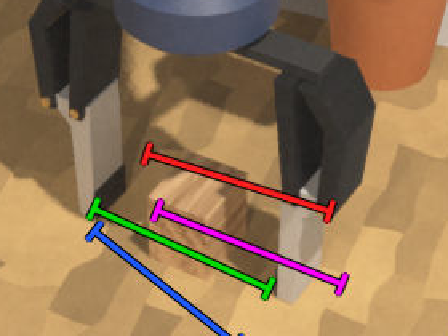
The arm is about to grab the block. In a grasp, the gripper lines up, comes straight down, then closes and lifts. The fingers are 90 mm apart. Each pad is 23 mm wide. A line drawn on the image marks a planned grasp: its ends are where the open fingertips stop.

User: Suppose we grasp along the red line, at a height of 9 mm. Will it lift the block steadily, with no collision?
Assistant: No.
